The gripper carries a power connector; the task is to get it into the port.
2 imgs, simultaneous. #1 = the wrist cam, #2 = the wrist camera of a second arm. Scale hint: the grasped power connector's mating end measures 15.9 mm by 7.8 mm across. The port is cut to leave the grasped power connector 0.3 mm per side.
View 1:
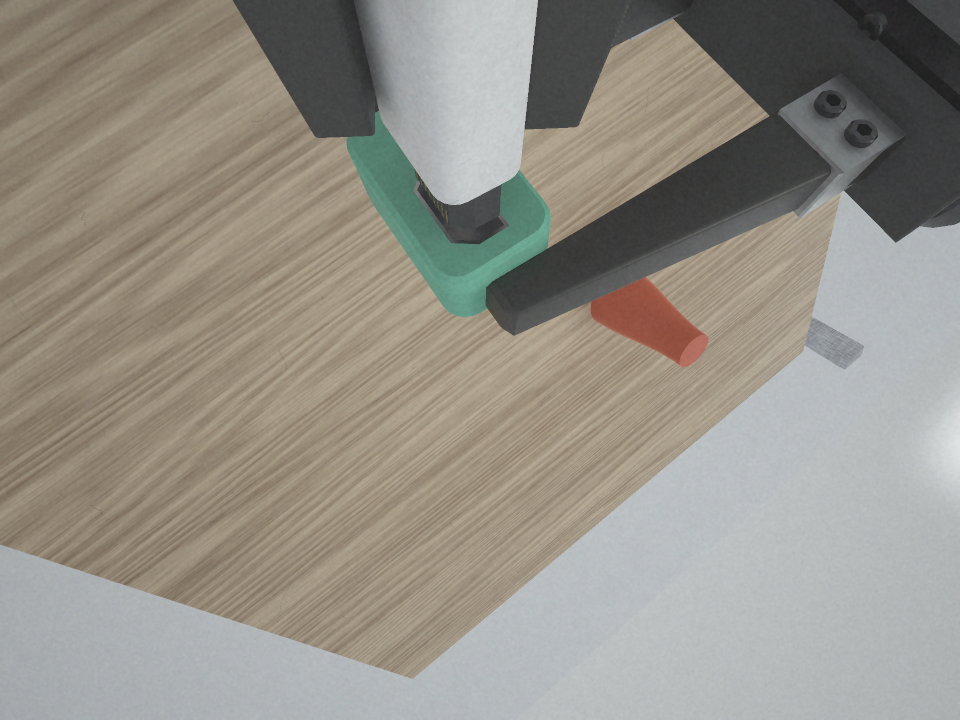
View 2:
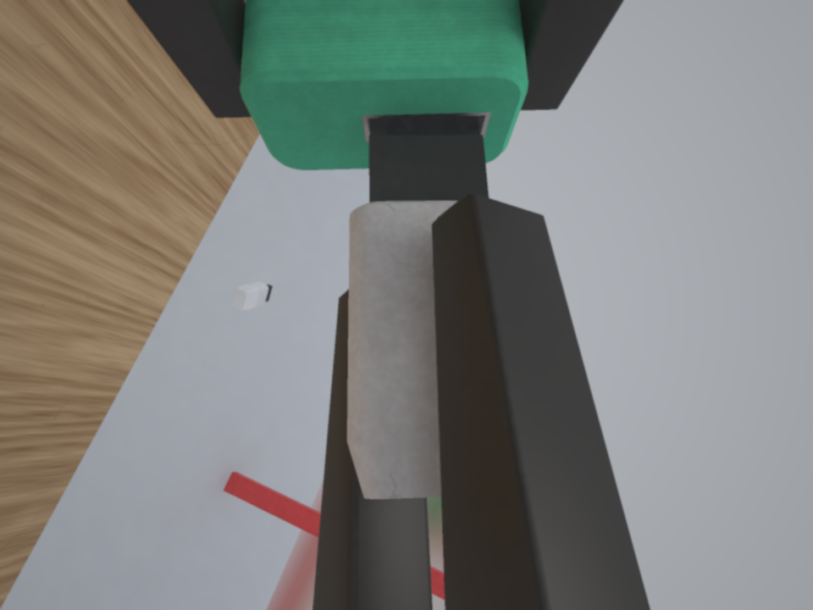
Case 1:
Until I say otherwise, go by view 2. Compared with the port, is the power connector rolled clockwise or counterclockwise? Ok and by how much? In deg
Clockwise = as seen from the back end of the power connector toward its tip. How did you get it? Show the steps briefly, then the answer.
Across its tip, its midline runs from (370, 151) to (478, 150)
Matched to the port, that would run from (370, 152) to (478, 150)
So it's rolled about 1° clockwise
So: clockwise, 1 deg
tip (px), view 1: (453, 191)
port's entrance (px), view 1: (456, 201)
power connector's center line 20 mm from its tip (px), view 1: (446, 98)
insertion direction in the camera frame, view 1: [0.05, 0.27, 0.96]
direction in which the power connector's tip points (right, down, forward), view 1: [-0.01, 0.31, 0.95]
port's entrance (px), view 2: (425, 134)
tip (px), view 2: (424, 151)
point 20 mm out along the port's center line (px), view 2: (431, 262)
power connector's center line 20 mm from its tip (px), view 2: (430, 277)
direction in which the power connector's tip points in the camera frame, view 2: [-0.03, -0.95, 0.31]
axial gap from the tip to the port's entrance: 2.8 mm
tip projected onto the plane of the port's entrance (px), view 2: (423, 134)
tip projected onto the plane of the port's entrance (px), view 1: (455, 200)
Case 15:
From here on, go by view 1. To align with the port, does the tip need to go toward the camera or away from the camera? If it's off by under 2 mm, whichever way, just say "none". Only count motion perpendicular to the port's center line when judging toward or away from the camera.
none
